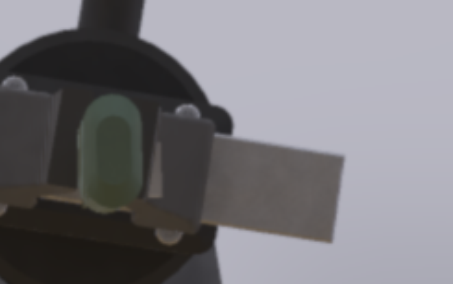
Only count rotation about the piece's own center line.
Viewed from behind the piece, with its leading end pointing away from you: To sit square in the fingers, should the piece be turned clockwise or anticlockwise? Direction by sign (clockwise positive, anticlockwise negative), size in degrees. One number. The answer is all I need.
-11
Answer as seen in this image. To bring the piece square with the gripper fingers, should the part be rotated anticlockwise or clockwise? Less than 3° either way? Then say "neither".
clockwise
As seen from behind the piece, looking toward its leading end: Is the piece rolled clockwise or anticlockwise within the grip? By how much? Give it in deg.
clockwise, 11°
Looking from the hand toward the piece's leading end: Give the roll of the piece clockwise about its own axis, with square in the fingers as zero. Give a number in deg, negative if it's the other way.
11
